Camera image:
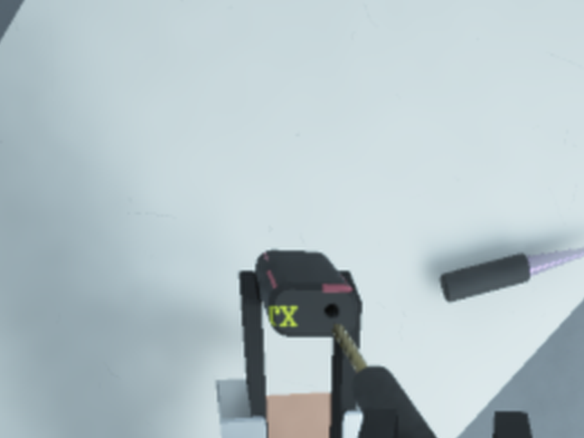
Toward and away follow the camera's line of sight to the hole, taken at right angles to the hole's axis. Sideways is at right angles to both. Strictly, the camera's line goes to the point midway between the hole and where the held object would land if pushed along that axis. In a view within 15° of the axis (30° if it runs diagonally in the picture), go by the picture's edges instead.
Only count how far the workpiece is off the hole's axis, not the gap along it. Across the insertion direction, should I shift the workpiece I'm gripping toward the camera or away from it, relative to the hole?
I should shift it away from the camera.

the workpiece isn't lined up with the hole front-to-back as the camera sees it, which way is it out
forward, toward the camera

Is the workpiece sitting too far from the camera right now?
No

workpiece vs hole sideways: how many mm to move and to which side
1.2 mm, right

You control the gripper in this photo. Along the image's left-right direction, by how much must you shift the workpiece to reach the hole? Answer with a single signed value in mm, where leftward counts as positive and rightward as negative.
-1.2 mm

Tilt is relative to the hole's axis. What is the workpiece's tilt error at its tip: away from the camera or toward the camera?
The tip is off by 2.0° toward the camera.

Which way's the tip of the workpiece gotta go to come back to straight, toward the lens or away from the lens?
Away
